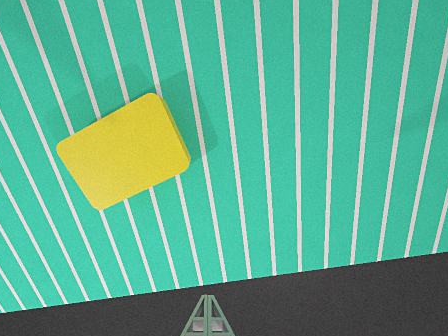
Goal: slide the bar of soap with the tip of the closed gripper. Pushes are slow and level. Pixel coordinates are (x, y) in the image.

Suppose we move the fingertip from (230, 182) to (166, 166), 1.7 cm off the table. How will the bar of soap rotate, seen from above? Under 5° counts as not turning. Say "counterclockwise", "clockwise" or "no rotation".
counterclockwise
